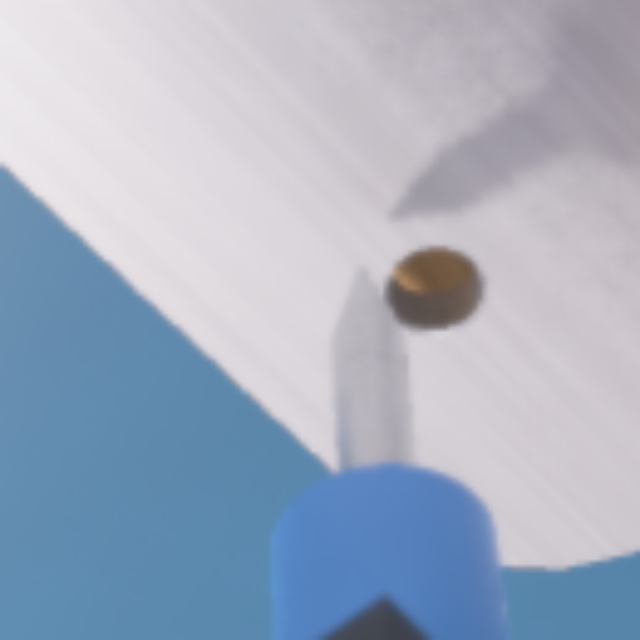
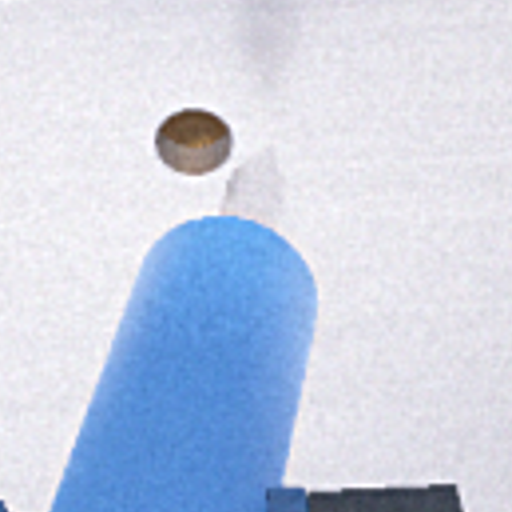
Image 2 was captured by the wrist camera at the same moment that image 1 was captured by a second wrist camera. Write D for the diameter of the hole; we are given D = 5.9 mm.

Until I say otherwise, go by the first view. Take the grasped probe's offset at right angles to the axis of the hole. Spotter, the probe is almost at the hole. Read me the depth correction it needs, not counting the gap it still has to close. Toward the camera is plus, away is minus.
-3.9 mm
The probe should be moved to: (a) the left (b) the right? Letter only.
b
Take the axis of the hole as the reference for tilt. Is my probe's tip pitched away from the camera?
No.
